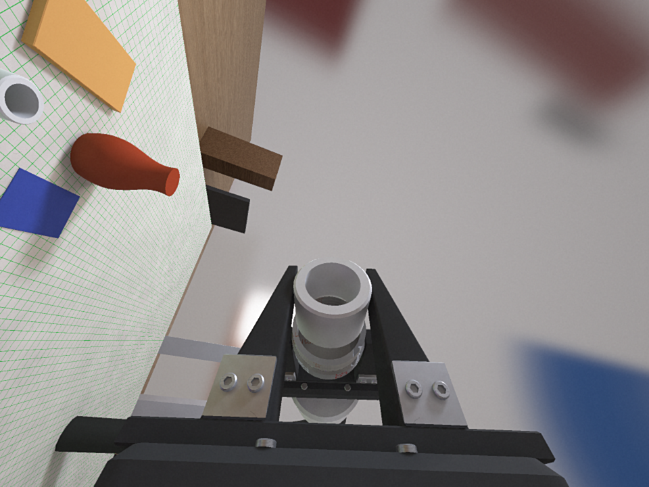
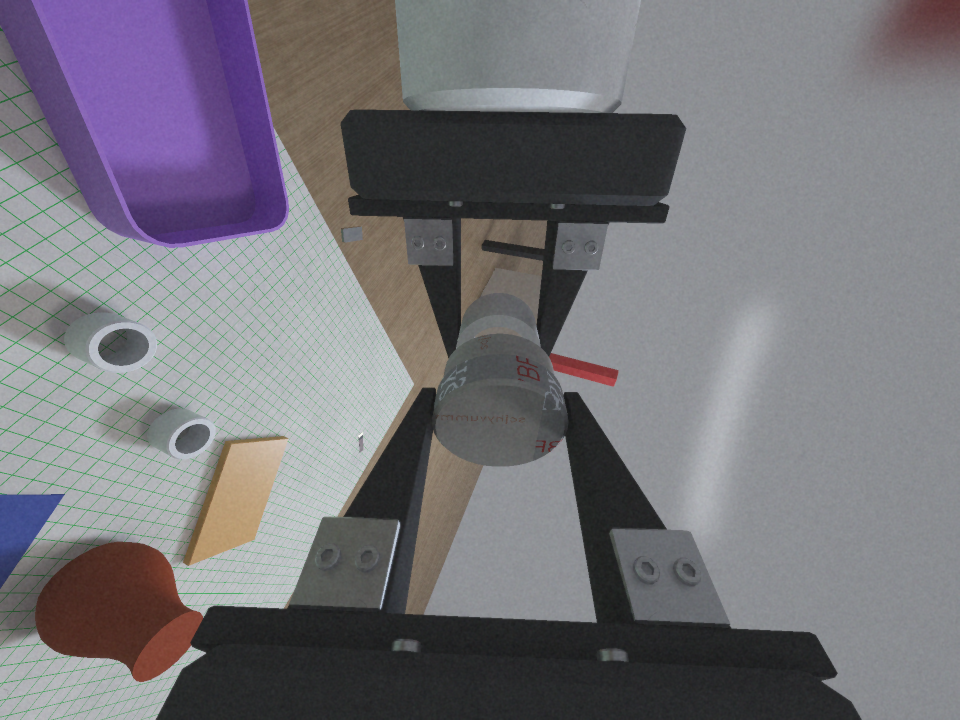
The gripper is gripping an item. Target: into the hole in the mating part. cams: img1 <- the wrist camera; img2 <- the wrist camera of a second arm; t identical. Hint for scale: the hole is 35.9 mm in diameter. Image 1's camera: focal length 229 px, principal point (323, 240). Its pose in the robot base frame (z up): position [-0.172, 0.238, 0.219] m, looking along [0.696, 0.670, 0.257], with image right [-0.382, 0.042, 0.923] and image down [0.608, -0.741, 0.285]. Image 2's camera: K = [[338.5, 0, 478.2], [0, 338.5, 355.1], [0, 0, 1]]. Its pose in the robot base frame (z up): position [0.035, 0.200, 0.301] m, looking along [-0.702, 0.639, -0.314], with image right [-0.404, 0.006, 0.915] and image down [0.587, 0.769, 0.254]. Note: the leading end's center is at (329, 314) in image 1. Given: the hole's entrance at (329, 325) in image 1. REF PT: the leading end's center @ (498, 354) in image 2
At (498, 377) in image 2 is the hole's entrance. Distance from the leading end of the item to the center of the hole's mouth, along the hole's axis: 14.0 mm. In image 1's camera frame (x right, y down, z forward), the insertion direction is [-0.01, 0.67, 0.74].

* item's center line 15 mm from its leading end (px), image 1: (331, 296)
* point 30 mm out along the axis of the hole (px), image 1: (330, 299)
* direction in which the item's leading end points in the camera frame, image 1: [-0.03, 0.78, 0.63]
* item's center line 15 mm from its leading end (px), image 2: (498, 337)
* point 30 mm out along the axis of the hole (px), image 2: (497, 331)
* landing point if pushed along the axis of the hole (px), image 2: (498, 377)
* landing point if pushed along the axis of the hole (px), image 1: (329, 325)
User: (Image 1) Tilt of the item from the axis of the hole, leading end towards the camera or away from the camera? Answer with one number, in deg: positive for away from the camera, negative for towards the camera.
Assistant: -9
